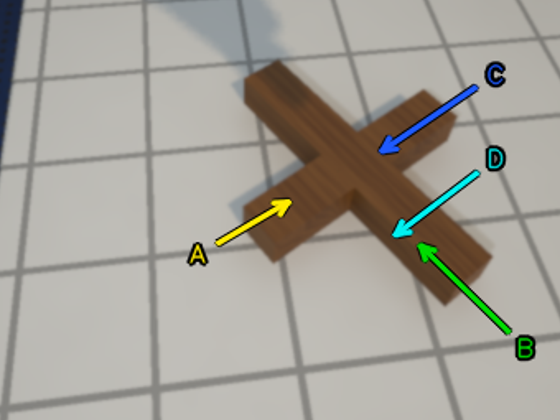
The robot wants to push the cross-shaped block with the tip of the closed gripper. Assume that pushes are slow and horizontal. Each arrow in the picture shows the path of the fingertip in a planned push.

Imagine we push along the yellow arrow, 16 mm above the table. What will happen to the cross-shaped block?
It slides along with almost no turn.
